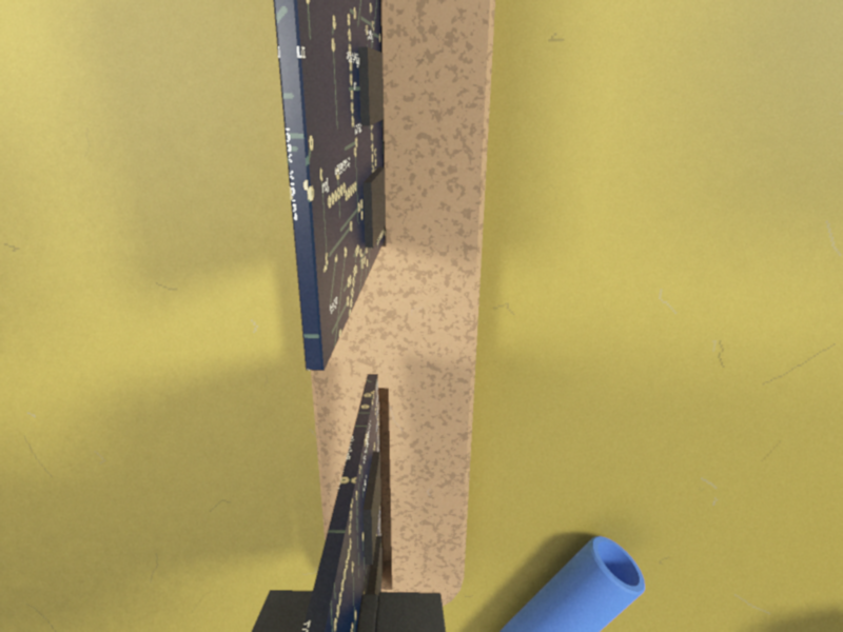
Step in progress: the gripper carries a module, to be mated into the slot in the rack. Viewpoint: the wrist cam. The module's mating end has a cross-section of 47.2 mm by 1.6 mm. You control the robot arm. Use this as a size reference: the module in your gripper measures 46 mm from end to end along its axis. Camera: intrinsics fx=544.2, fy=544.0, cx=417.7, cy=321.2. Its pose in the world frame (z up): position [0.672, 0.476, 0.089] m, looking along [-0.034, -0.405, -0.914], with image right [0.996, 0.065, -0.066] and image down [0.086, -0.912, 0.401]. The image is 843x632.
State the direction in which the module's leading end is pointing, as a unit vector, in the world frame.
[-0.05, -0.10, -0.99]

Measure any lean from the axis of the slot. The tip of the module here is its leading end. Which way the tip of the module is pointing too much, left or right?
It points too much to the left.

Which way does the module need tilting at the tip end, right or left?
Right

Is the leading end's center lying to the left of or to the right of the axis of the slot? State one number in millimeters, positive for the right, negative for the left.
-1.3

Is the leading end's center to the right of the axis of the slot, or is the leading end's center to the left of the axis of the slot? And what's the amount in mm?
left, 1.3 mm

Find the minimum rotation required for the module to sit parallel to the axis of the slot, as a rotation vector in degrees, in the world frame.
[6, -3, 0]

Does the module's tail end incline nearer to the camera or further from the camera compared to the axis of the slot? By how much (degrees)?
nearer, 6.1 degrees

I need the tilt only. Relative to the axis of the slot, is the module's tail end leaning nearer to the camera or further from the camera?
nearer

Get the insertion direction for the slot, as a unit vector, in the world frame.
[0.00, 0.00, -1.00]

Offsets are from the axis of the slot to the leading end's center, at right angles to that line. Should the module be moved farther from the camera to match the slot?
Yes

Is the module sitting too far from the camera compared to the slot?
No
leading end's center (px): (375, 505)
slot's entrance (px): (384, 498)
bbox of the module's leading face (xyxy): [367, 375, 382, 615]
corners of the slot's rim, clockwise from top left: (373, 387), (388, 388), (392, 590), (380, 589)
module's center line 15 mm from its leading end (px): (365, 573)
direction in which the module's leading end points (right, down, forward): [0.01, -0.31, 0.95]
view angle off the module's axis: 37.0 degrees
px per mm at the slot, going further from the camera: 4.1
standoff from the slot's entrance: 10.9 mm
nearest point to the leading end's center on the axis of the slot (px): (376, 542)
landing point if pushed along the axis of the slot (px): (383, 463)
